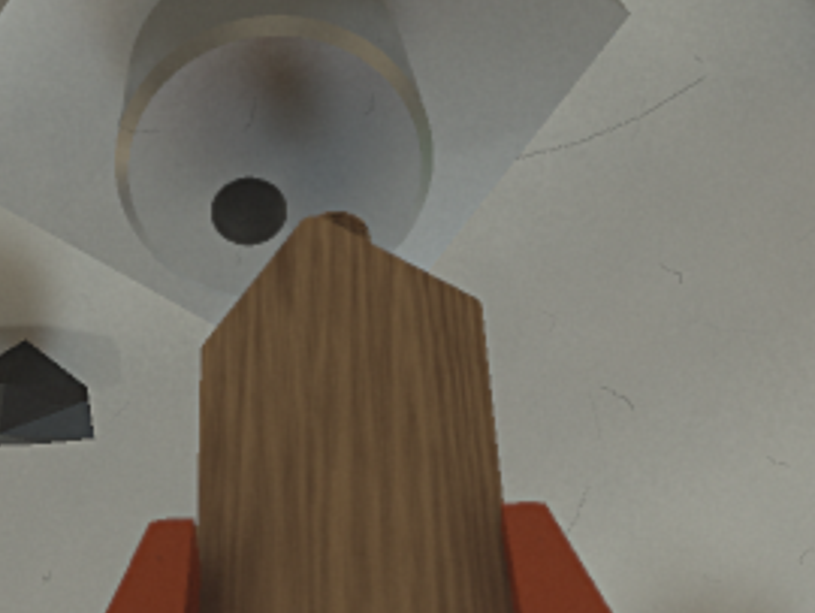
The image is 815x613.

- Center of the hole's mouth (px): (249, 211)

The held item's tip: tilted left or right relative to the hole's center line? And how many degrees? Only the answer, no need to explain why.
Right, 3°
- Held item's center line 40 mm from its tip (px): (349, 538)
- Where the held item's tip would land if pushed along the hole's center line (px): (331, 205)
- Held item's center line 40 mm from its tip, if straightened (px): (374, 488)

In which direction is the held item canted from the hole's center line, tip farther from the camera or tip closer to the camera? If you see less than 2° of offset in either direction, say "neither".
Closer

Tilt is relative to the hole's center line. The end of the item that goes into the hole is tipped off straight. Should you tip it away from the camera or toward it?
away
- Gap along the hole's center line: 7.0 mm
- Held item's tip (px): (336, 236)
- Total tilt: 8°
